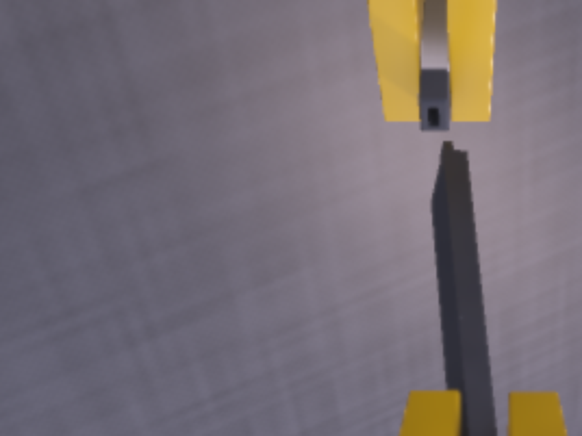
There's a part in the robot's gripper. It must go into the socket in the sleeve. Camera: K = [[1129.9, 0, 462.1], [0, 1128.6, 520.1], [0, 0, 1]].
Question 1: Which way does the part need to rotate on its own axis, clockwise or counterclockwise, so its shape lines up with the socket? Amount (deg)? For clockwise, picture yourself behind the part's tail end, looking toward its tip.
Can't tell exactly from this view: somewhere between 10.0° clockwise and 18.0° counterclockwise. A closer look or another angle would help.
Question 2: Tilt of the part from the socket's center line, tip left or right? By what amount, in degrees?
Left, 5.8°
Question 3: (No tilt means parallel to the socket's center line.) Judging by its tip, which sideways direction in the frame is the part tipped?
Left
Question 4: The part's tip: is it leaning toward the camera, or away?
away
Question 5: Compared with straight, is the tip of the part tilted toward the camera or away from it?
The tip is tilted 2.7° away from the camera.
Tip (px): (446, 149)
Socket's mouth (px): (433, 117)
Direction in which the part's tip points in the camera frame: [-0.08, -0.88, 0.46]
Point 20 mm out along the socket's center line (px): (428, 226)
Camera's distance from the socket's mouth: 17.5 cm
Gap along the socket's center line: 5.7 mm
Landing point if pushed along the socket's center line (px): (447, 119)
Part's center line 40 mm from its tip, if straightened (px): (435, 386)
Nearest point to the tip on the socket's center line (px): (432, 147)
